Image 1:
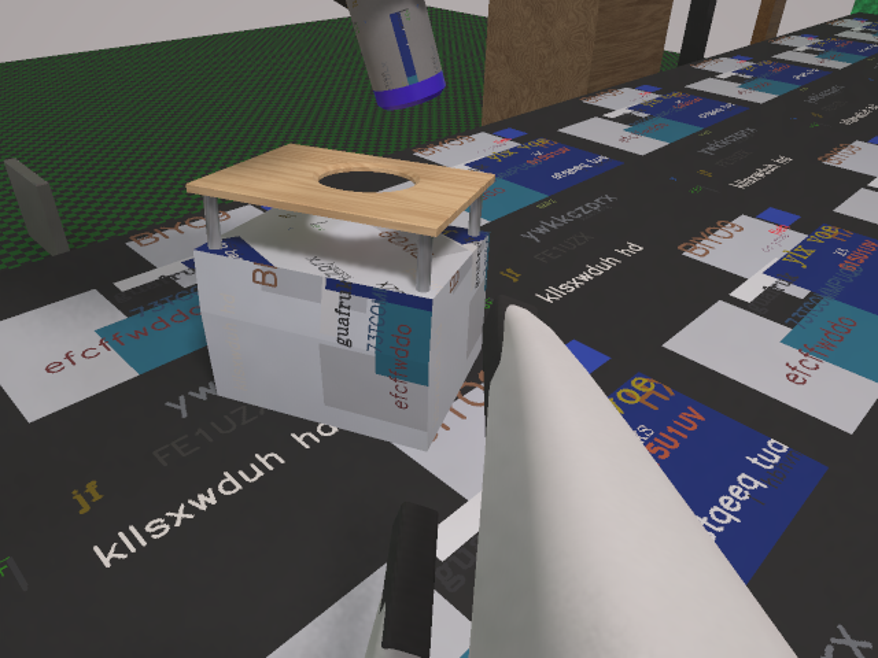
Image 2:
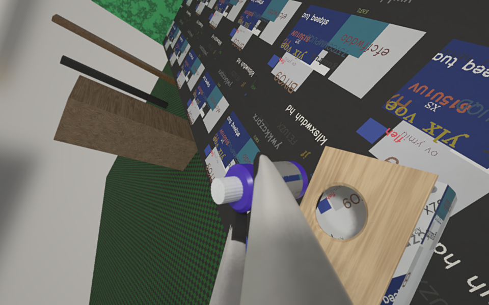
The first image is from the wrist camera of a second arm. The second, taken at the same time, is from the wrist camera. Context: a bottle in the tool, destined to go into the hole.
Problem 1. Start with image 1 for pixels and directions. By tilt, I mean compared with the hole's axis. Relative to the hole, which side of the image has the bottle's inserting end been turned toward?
Right
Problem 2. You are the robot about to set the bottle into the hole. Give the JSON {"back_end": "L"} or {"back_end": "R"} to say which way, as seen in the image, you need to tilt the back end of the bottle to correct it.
{"back_end": "R"}
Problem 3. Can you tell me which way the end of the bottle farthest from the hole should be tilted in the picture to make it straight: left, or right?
Right
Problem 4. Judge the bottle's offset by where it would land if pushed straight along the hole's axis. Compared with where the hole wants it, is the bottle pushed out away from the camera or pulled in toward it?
Pushed out
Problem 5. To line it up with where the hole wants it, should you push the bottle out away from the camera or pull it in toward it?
Pull in
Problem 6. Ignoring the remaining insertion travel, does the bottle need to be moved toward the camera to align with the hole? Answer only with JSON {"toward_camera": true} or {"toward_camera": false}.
{"toward_camera": true}
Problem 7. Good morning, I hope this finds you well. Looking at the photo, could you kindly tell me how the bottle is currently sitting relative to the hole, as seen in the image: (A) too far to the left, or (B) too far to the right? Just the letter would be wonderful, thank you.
B
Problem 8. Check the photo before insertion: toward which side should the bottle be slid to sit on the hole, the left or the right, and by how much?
The left, 17.2 mm
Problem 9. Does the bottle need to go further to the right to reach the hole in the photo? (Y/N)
N
